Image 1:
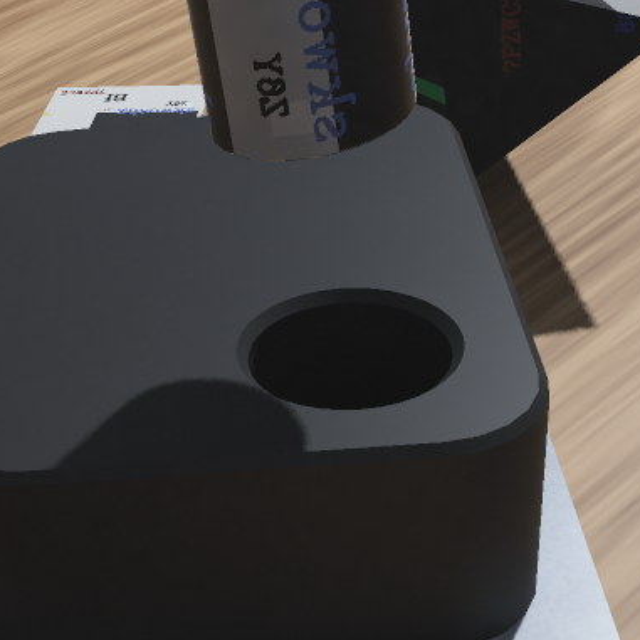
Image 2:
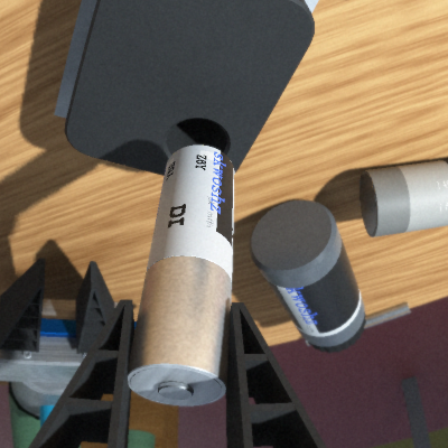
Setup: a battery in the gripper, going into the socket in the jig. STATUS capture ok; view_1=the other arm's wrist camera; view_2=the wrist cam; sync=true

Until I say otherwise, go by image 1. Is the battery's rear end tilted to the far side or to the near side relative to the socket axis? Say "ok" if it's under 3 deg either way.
ok
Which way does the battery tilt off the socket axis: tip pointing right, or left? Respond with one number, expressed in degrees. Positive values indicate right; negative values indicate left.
6
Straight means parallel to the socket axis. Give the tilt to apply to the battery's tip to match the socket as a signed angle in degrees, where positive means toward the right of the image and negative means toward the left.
-6°
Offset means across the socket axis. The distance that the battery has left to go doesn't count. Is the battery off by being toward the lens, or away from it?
Away from the lens, 8 mm.
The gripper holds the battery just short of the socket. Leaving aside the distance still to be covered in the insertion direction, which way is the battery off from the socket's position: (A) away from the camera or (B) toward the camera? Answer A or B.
A
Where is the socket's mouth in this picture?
(348, 345)
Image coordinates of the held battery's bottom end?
(312, 116)
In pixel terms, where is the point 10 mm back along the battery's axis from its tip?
(299, 25)
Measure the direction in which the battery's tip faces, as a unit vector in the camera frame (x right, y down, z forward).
[0.25, 0.81, 0.54]
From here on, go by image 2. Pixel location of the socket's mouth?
(196, 144)
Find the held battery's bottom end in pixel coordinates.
(199, 171)
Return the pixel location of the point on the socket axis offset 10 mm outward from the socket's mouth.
(197, 163)
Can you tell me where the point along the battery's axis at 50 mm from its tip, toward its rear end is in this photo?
(185, 310)
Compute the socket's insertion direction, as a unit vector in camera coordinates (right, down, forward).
[0.03, -0.68, 0.73]
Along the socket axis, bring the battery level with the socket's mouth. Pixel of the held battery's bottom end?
(198, 125)
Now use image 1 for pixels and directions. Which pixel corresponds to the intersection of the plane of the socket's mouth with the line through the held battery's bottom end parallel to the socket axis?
(317, 307)
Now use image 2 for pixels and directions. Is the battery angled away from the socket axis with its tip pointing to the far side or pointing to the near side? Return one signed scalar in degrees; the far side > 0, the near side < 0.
4
